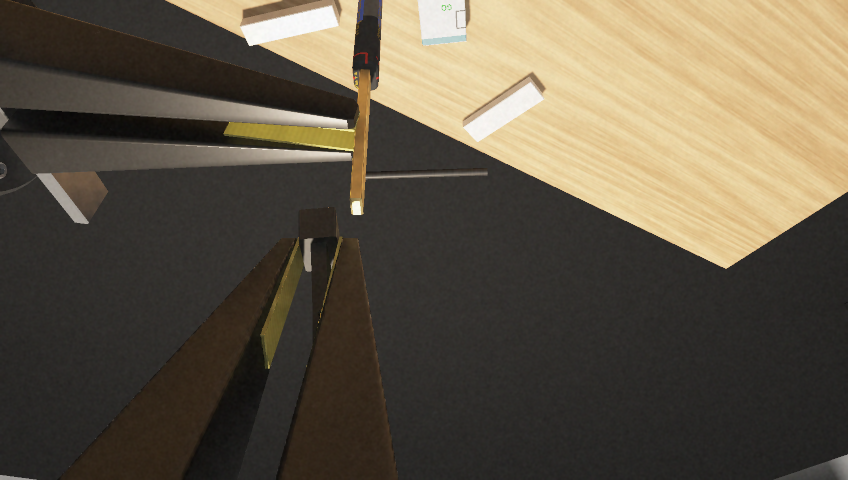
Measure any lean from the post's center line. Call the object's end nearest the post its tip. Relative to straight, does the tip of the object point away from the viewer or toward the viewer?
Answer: away
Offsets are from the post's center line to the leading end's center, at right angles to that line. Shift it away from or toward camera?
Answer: Toward
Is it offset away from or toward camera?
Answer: Away
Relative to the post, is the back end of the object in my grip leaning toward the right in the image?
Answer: Yes
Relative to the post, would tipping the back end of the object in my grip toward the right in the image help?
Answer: No
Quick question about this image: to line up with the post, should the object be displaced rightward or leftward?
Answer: It should be displaced rightward.
